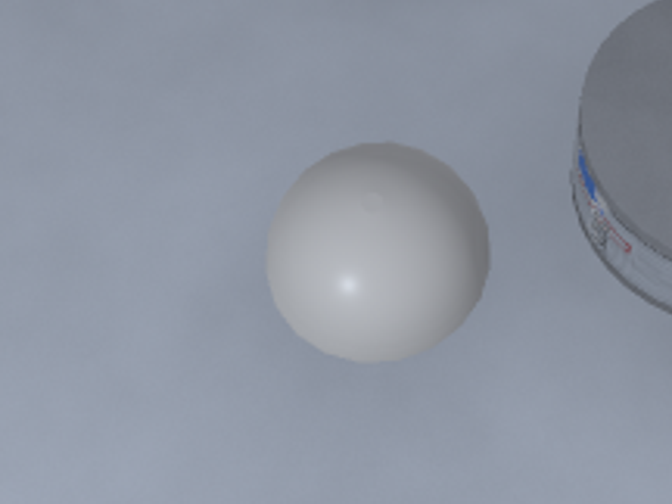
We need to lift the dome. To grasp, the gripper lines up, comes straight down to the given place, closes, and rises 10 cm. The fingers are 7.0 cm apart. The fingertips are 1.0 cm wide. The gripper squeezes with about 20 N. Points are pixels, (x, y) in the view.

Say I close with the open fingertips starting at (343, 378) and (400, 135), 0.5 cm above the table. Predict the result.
It's held firmly, and lifts cleanly.
